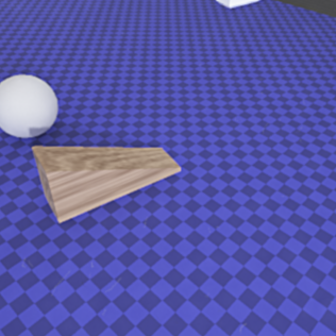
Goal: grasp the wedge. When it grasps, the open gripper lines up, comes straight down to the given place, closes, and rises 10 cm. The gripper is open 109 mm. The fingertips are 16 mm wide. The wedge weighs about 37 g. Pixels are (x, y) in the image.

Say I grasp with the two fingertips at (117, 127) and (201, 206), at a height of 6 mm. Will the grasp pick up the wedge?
Yes
